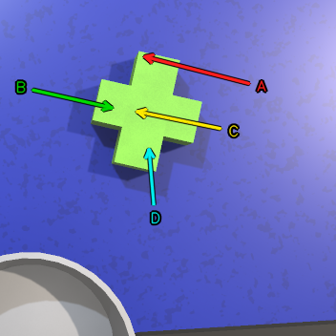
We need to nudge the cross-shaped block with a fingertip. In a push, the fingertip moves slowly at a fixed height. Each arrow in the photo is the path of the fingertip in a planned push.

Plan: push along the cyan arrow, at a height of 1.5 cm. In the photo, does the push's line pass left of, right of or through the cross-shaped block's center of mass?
Through it

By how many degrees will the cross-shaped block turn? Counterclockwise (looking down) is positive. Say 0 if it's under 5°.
0
